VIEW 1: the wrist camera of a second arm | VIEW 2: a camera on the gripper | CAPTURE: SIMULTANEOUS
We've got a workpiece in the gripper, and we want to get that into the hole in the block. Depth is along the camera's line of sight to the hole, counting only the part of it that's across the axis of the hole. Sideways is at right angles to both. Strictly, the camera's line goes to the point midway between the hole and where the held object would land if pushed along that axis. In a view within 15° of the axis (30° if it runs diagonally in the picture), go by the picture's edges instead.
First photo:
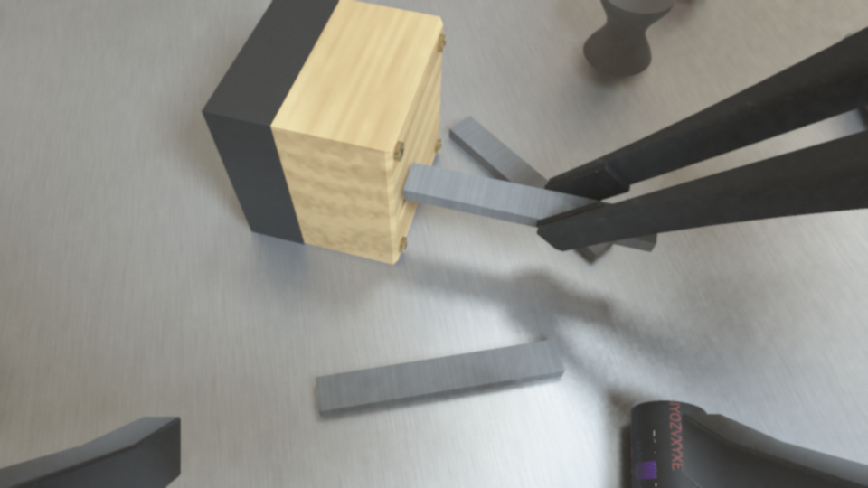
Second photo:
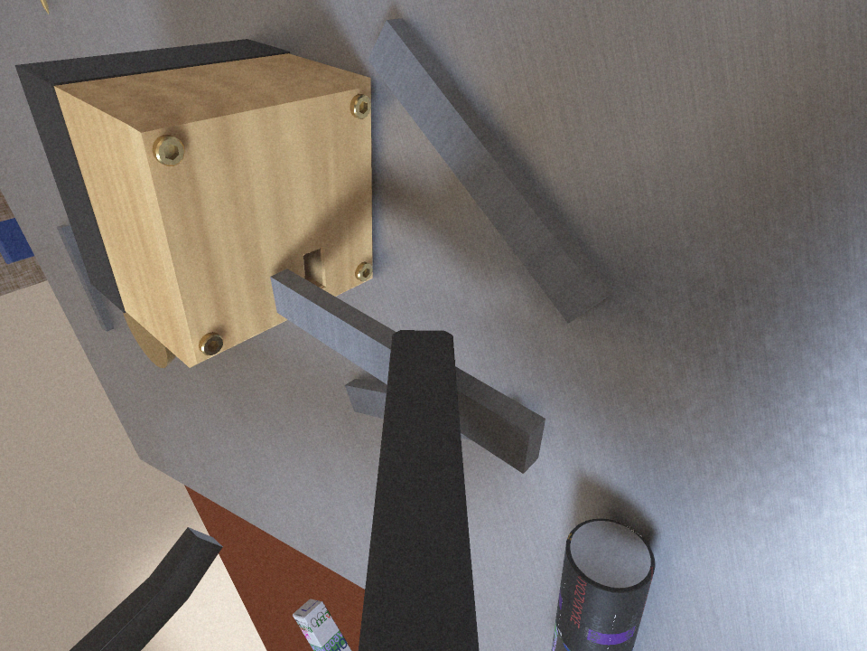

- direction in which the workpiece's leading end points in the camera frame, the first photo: [-0.97, -0.22, 0.12]
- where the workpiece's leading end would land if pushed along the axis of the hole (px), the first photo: x=404, y=179
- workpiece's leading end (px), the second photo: x=281, y=290
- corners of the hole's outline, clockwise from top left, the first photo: x=410, y=182, x=410, y=192, x=400, y=219, x=400, y=209
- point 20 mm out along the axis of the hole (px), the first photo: x=464, y=214
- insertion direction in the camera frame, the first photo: [-0.96, -0.23, 0.13]
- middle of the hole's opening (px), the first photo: x=405, y=200
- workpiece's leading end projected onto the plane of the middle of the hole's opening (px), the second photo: x=278, y=288
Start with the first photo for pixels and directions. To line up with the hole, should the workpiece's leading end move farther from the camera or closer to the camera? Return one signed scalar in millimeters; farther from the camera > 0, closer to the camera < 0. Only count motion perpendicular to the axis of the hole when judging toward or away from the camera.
9.7
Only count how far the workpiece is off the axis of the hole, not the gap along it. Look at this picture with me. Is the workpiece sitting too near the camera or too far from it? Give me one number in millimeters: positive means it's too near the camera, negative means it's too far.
+9.7 mm
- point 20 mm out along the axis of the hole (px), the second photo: x=365, y=301
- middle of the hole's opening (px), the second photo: x=314, y=271
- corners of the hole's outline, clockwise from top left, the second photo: x=304, y=256, x=321, y=249, x=324, y=285, x=307, y=293
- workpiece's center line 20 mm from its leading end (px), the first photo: x=470, y=193
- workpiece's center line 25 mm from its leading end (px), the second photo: x=347, y=331
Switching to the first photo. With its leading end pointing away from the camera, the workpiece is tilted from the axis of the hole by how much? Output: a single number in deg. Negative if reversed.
-1
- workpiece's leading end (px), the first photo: x=408, y=180
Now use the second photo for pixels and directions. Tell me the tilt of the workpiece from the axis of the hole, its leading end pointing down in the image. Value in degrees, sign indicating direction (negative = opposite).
1
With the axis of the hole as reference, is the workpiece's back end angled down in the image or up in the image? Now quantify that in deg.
1° up
